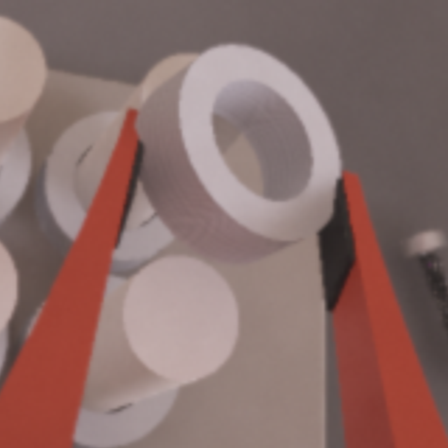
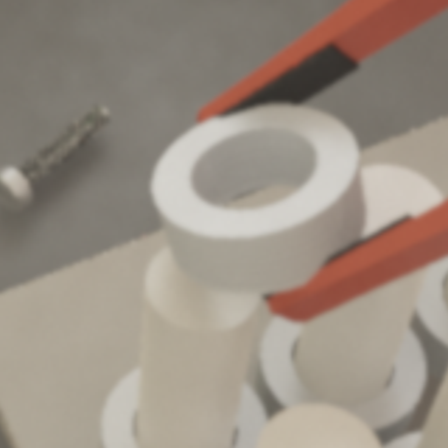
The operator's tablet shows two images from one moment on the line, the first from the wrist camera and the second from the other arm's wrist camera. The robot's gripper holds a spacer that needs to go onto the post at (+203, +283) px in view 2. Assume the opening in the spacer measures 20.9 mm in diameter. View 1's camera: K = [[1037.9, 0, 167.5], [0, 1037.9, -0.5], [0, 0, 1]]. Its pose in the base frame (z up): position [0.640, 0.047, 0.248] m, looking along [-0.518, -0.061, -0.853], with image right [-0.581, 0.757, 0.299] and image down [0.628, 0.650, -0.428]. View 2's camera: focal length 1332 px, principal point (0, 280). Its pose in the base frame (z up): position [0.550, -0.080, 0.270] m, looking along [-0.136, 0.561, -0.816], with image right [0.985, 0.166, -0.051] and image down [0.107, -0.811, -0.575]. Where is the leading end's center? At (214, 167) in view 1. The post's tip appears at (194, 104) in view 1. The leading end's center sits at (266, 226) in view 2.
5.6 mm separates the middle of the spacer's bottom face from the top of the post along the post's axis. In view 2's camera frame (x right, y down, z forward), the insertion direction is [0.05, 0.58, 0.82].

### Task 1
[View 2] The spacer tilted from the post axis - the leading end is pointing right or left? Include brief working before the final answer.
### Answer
Leading end at (266, 226)
10 mm back along its center line: (256, 181)
If it were straight, that would be at (273, 189)
The difference has a component of 18.2 px left
At about 6.24 px/mm, that's 18.2 / 6.24 = 2.9 mm
Its back end leans asin(2.9 / 10) = 17° that way, so its leading end points right
So: Right
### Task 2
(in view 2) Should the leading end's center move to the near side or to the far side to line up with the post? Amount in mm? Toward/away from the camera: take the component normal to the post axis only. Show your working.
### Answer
View 2: leading end at (266, 226), post at (203, 283)
View 1: leading end at (214, 167), post at (194, 104)
Let g be the gap along the axis, d the offset away from view 2's camera, and s the offset to the right in view 2
s ≈ 8.8 mm
In view 2 it looks 10.9 mm out along the axis: 0.58 g + 0.82 d - 0.03 s = 10.9
In view 1 it looks 9.7 mm across the axis (right is positive): 1.0 d - 0.01 s = 9.7
Solving: g = 5.4 mm, d = 9.8 mm
So: Near side, 9.8 mm
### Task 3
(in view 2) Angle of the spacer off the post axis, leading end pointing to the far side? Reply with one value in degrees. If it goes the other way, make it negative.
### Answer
-10
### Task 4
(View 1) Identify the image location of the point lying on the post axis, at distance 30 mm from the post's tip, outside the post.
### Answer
(257, 37)
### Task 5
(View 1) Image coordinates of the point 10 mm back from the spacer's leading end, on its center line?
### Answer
(252, 145)
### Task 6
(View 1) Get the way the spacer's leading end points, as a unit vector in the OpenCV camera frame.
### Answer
[-0.58, 0.47, 0.67]
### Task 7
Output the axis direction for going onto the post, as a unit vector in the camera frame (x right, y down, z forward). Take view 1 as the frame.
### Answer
[-0.30, 0.43, 0.85]
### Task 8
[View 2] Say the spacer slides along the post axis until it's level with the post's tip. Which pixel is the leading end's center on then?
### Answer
(262, 246)
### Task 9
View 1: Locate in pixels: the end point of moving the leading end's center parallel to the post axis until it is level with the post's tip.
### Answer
(203, 177)
